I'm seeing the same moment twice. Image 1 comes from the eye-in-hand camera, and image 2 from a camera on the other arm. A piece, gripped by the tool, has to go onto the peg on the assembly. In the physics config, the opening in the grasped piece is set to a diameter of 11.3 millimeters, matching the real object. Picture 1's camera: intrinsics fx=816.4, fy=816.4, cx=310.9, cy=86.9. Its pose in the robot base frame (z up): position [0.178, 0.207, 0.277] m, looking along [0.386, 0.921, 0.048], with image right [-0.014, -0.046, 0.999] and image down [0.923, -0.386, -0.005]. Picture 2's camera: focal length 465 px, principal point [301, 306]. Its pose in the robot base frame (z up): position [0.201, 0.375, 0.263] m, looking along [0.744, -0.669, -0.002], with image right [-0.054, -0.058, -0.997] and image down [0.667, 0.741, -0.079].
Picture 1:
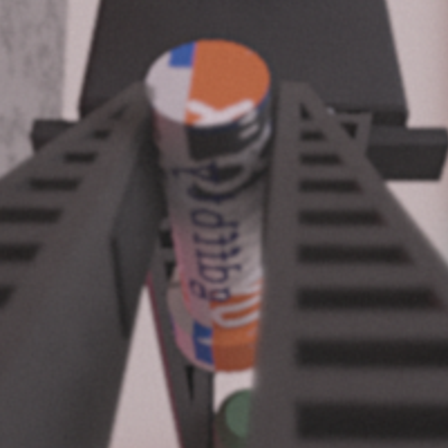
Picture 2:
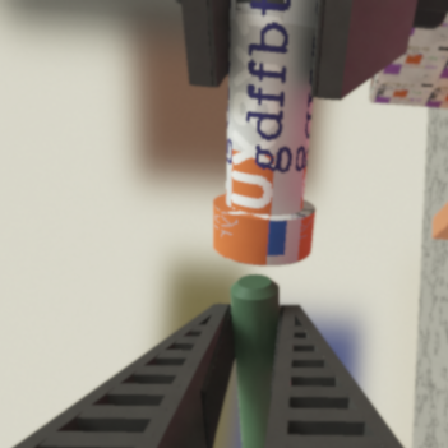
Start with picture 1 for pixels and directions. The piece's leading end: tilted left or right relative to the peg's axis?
Right
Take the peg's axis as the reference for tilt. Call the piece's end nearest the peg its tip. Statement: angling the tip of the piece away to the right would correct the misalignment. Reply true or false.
false
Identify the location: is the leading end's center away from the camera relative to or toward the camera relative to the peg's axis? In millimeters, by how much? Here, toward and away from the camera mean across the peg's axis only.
9.3 mm away
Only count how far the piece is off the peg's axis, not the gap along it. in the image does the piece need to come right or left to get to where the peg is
right
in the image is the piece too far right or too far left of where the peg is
too far left
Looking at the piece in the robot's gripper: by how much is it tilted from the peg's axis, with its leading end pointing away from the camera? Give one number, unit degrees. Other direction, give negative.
2
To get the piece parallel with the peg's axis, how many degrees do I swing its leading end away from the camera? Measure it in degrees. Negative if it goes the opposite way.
-2
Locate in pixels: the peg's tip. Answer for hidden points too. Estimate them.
[249, 414]
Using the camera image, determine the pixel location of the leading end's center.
[233, 318]
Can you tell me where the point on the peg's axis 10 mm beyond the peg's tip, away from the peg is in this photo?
[252, 381]
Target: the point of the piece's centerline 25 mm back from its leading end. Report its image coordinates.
[222, 218]
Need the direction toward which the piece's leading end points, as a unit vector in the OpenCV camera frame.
[-0.01, 0.72, 0.69]
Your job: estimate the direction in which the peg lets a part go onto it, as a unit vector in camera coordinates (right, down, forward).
[-0.09, 0.75, 0.66]
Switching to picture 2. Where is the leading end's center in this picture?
[262, 247]
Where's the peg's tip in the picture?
[254, 281]
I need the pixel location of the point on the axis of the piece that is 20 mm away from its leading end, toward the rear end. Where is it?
[268, 134]
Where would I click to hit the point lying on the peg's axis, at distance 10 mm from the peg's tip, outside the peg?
[252, 237]
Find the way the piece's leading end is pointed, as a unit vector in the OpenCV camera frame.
[-0.09, 0.88, 0.46]
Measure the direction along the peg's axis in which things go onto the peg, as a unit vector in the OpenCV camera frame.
[-0.01, 0.87, 0.49]
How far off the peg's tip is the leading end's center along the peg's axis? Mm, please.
11.7 mm
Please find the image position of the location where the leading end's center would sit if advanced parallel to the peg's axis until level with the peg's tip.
[264, 302]
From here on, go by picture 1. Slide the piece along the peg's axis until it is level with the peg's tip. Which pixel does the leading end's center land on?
[231, 359]
